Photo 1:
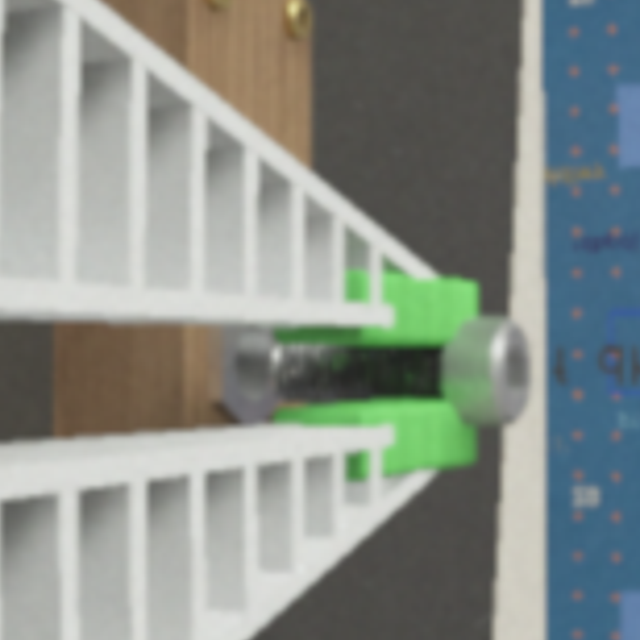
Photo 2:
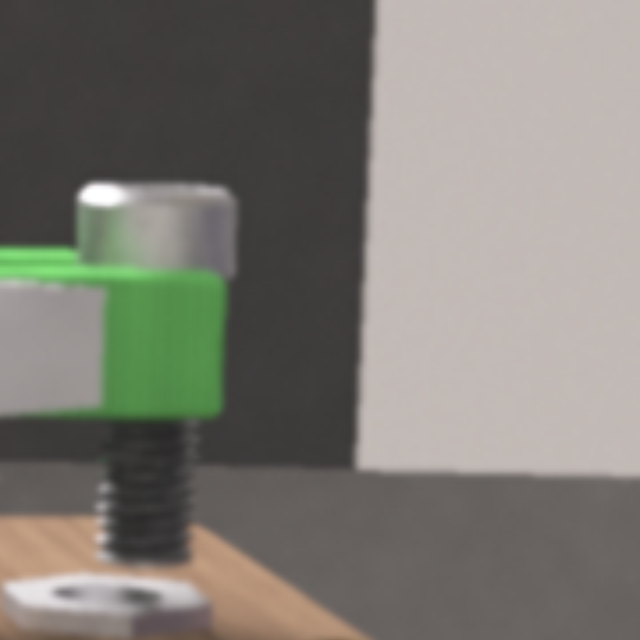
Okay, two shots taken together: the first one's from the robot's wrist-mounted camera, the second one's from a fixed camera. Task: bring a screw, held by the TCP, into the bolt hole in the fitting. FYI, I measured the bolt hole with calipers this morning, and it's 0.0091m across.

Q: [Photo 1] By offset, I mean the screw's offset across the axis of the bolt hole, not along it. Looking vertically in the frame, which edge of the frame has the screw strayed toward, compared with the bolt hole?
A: The bottom edge
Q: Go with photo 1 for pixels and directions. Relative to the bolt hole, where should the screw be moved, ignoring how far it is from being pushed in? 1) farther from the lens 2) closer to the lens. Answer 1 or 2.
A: 2
